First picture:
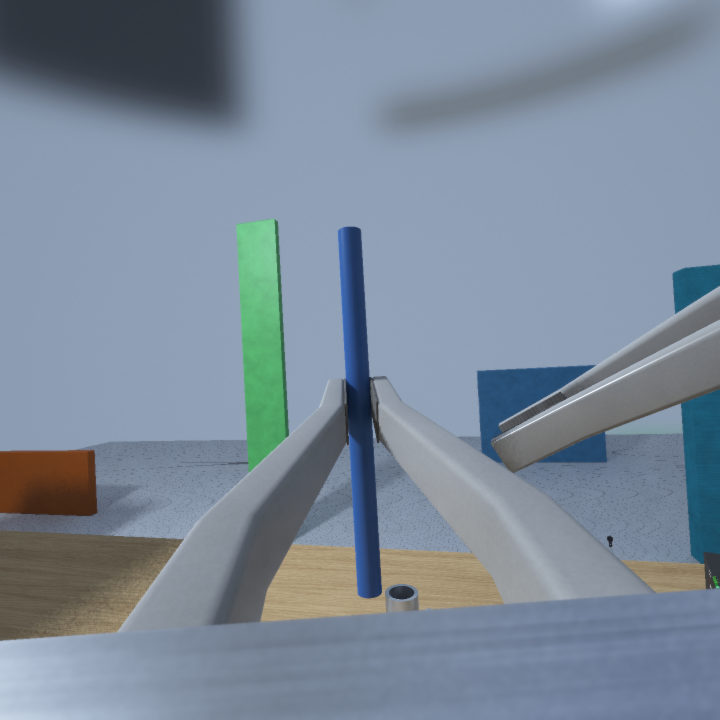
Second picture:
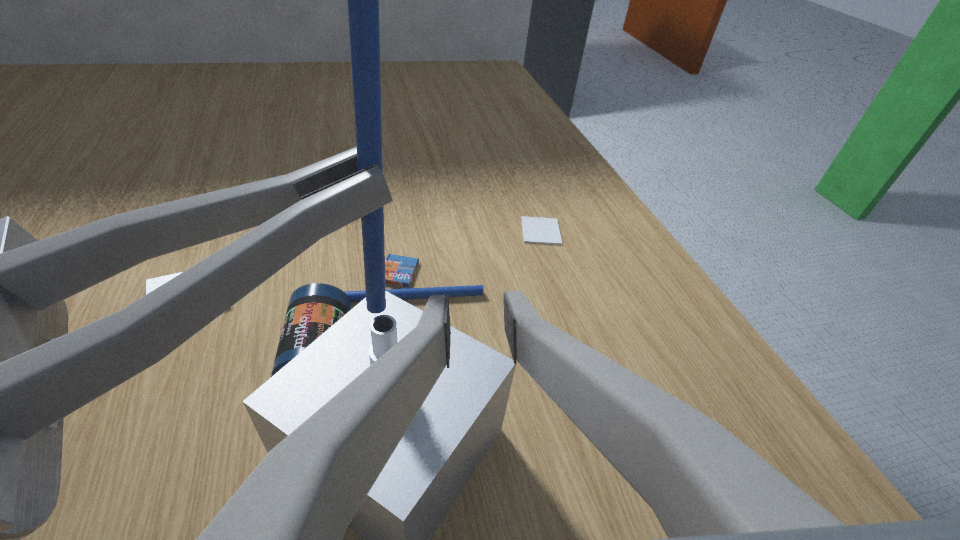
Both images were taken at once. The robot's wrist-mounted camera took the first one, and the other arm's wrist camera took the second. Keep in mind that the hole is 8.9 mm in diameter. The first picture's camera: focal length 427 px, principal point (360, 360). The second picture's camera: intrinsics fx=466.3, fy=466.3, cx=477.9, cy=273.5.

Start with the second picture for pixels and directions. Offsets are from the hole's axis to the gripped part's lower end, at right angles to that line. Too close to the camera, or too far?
Too far.
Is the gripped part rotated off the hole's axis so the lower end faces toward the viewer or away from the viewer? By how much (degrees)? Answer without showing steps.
1 degree toward
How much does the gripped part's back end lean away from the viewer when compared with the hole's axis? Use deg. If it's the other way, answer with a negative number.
1
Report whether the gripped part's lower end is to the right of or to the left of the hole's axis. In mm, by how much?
2 mm left
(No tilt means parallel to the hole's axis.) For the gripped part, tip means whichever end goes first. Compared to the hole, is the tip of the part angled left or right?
Left.
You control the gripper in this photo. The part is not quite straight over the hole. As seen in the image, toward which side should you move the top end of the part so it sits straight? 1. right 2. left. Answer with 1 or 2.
2
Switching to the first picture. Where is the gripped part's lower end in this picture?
(369, 592)
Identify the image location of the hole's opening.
(401, 592)
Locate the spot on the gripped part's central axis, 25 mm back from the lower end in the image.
(365, 519)
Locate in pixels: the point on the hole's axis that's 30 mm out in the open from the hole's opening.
(396, 506)
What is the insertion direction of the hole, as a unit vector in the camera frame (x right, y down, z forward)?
[0.05, 1.00, -0.02]
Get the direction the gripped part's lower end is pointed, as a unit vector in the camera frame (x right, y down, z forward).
[0.06, 1.00, -0.06]
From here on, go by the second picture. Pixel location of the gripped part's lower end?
(376, 306)
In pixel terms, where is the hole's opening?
(383, 324)
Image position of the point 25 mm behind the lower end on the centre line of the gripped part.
(374, 265)
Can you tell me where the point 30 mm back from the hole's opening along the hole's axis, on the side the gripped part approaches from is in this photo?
(378, 275)
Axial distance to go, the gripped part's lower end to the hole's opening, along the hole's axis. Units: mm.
0 mm
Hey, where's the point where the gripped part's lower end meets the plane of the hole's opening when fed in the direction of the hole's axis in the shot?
(376, 307)
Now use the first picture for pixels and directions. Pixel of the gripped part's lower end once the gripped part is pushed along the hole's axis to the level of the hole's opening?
(369, 593)
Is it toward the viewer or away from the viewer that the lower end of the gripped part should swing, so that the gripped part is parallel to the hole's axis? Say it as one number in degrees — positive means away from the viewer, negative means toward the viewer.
2
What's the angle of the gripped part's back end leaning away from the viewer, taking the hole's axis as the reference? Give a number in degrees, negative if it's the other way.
2
